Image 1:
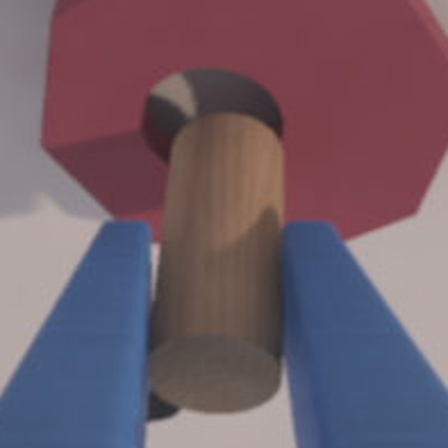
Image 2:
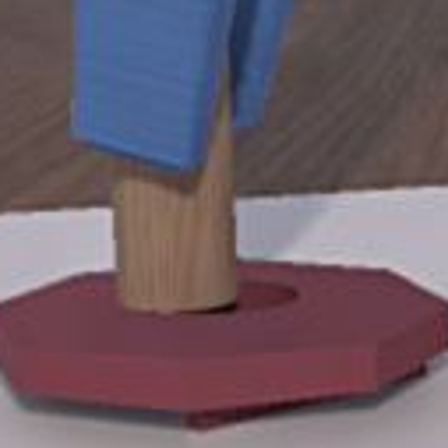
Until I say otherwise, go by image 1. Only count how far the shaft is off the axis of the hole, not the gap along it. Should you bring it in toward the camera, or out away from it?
In toward the camera

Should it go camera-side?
Yes.

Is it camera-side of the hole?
No.

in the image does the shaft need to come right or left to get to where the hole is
left
